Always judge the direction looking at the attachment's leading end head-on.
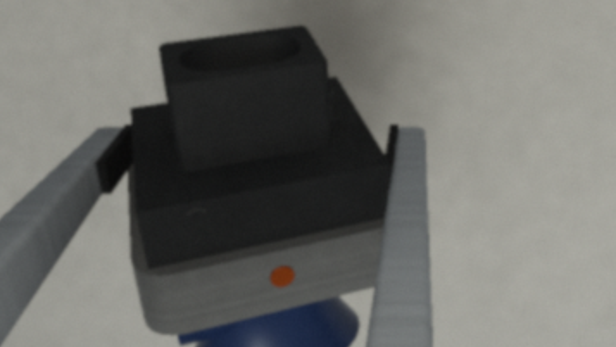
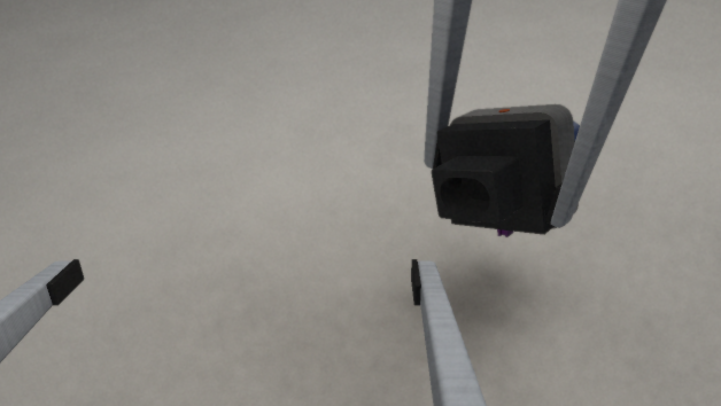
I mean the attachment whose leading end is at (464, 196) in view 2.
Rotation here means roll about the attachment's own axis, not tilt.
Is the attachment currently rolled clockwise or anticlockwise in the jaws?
anticlockwise

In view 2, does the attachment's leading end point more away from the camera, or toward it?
toward
